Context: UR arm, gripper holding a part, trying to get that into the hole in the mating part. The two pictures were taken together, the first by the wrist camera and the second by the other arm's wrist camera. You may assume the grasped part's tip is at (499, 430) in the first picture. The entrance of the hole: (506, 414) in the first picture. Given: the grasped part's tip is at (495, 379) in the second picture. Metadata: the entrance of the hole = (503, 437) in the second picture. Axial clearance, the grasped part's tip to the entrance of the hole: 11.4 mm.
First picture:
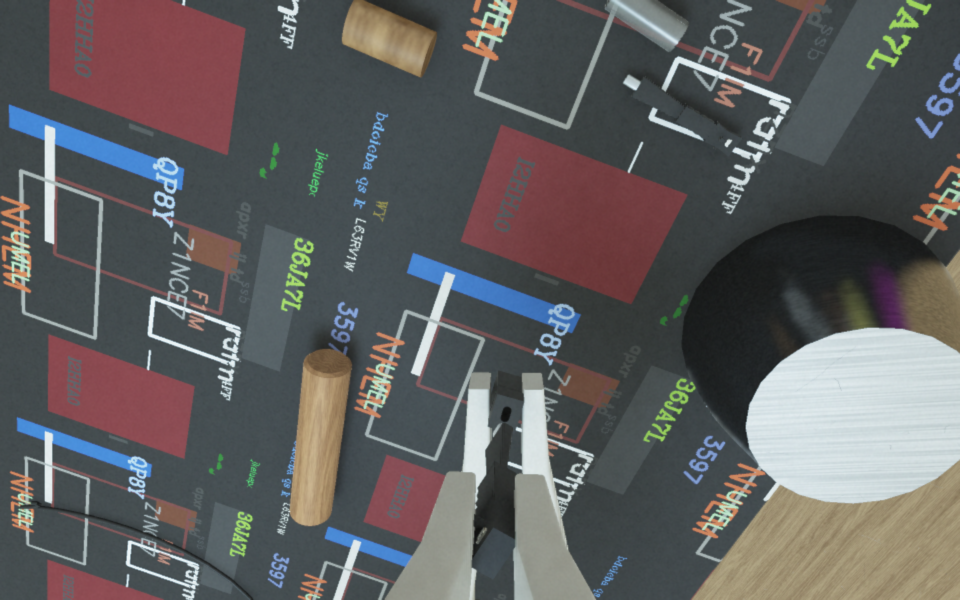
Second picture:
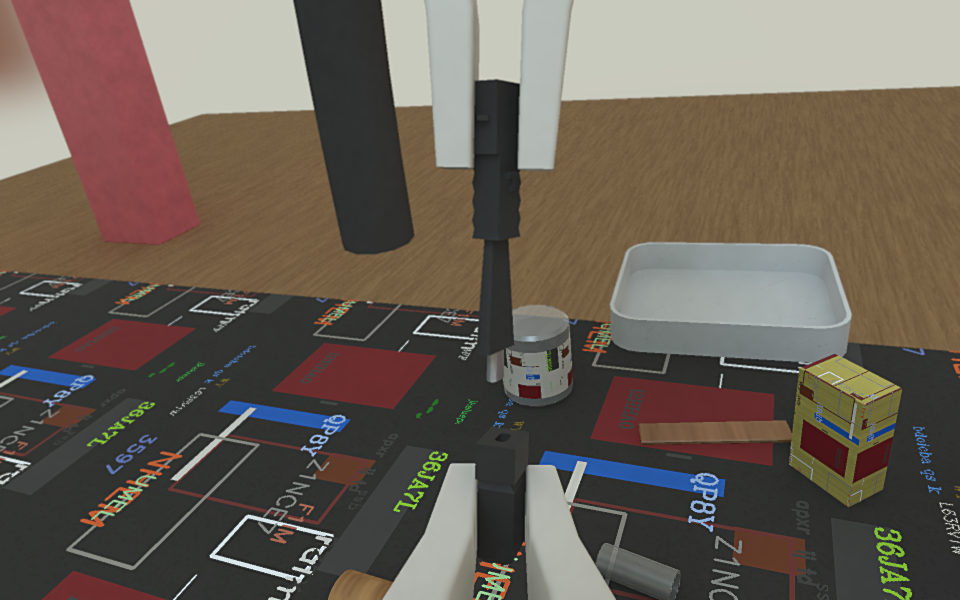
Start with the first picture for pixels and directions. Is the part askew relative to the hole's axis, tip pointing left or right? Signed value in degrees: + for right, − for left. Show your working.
Tip at (499, 430)
50 mm back along its center line: (493, 542)
If it were straight, that would be at (497, 531)
The difference has a component of 3.6 px left
At about 5.44 px/mm, that's 3.6 / 5.44 = 0.7 mm
Its tail end leans asin(0.7 / 50) = 1° that way, so its tip points right
=> 1
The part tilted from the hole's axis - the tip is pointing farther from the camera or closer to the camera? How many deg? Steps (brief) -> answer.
If it were straight, the part would be seen about 21° from end-on
It's seen about 24° from end-on
Its tail end leans 24 - 21 = 3° farther from the camera, so its tip points closer to the camera
=> Closer, 3°
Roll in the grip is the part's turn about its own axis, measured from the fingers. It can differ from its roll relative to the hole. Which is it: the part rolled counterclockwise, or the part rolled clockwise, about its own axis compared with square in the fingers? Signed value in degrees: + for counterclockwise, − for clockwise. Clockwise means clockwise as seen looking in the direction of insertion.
-29
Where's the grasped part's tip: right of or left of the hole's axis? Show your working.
Tip at (499, 430), hole at (506, 414)
Gap along the axis ≈ 11.4 mm
Pushed straight in, it lands at (499, 414)
Its miss has a component of 6.3 px left
Scale that way ≈ 3.67 px/mm
Offset = 6.3 / 3.67 = 1.7 mm
=> Left
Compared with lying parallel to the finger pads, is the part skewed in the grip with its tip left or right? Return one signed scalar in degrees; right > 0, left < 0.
1
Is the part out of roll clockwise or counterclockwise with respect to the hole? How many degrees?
Clockwise, 15°
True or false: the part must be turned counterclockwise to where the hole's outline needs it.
True
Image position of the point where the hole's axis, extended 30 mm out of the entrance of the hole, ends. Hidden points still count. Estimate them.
(506, 460)
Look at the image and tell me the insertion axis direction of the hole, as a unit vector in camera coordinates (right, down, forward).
[0.02, -0.18, 0.98]
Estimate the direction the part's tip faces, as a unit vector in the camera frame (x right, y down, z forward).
[0.03, -0.22, 0.97]
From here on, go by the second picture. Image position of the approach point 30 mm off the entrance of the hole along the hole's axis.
(507, 281)
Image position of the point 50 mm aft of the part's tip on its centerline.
(497, 103)
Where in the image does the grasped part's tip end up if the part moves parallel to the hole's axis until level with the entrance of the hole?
(494, 437)
